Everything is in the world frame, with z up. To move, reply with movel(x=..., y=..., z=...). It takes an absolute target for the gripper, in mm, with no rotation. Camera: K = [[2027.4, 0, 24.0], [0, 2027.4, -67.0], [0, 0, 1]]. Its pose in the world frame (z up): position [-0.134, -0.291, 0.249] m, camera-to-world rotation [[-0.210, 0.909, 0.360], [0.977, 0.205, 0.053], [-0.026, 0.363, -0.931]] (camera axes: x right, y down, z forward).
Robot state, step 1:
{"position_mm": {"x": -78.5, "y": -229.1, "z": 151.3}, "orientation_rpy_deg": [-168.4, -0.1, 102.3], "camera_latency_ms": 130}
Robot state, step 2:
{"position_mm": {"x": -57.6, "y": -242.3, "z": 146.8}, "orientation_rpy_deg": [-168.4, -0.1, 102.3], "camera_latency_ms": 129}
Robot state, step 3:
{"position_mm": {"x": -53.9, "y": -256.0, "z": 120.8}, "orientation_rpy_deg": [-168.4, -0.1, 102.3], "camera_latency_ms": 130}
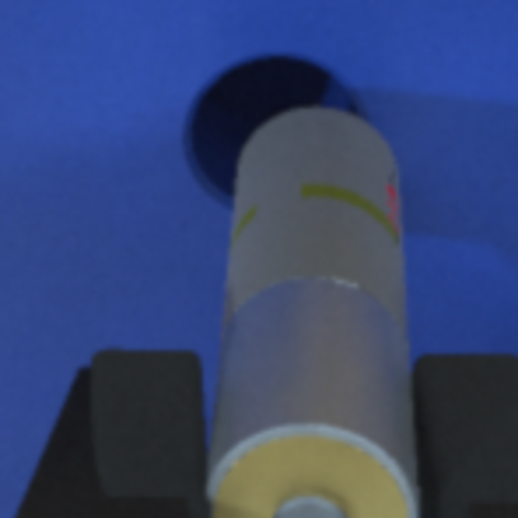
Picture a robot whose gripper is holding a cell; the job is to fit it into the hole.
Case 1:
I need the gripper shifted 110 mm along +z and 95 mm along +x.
movel(x=41.1, y=-256.0, z=230.8)

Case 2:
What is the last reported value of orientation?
[-168.4, -0.1, 102.3]

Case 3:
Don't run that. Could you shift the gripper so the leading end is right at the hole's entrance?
movel(x=-54.7, y=-259.6, z=115.8)

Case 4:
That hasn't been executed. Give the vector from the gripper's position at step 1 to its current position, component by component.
{"x": 24.6, "y": -26.9, "z": -30.5}
